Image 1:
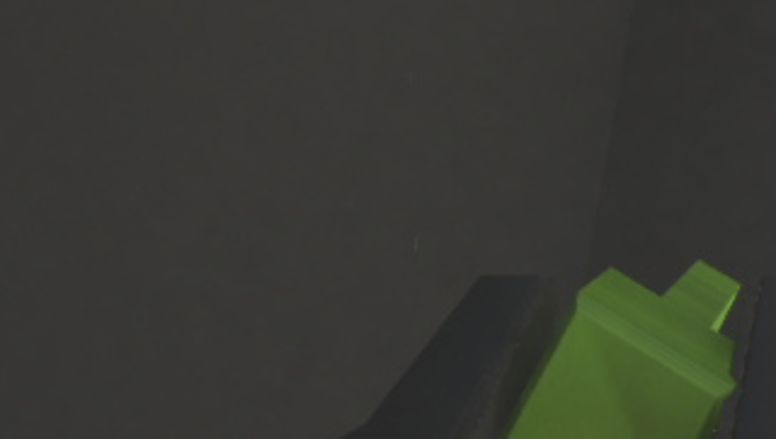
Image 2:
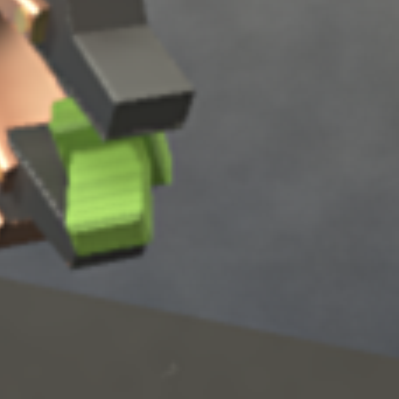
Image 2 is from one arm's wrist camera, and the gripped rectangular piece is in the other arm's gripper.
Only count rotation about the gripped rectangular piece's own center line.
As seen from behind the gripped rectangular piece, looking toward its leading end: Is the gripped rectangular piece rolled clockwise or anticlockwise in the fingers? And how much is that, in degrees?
clockwise, 27 degrees
